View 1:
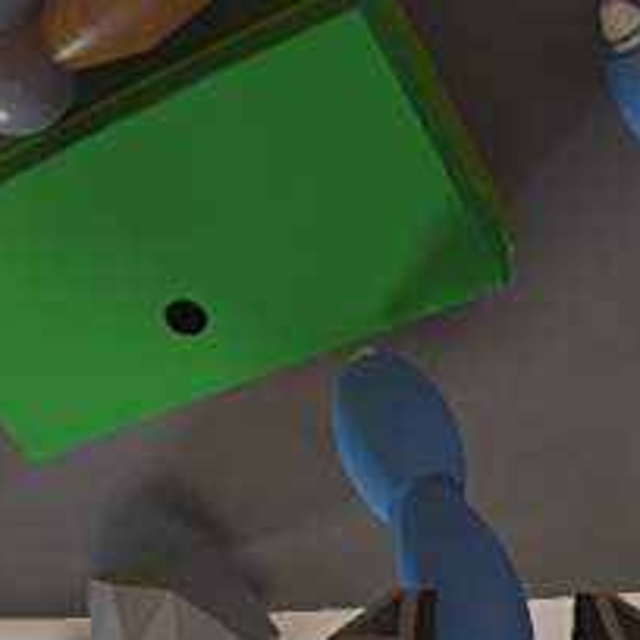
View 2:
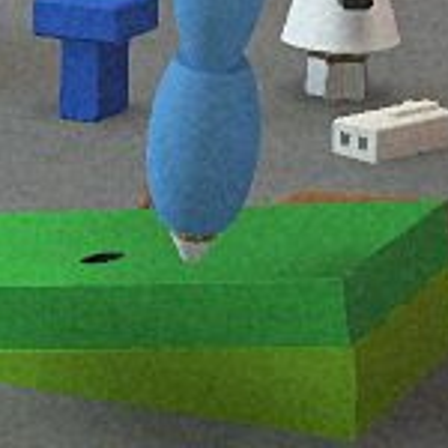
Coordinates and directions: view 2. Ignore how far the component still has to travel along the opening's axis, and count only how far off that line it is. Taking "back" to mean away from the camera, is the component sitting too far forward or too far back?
too far forward
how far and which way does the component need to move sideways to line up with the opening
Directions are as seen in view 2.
15 mm left
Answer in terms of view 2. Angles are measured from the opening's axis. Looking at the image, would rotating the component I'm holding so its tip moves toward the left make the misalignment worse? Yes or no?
Yes
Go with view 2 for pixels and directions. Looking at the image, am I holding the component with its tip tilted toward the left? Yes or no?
Yes
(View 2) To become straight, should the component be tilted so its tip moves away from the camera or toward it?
It should be tilted so its tip moves toward the camera.
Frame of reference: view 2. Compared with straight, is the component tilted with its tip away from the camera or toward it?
It's tilted with its tip away from the camera.
